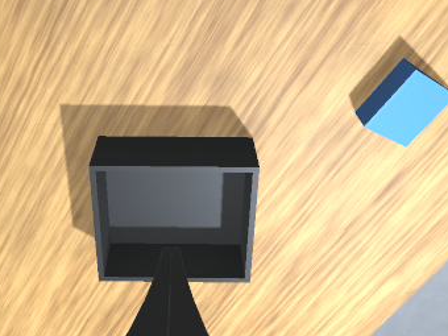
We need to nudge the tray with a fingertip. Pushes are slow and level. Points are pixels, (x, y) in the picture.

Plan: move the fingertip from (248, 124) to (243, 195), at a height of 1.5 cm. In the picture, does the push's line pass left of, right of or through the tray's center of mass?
Right of it

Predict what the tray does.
It slides, and turns clockwise by about 25° (seen from above).
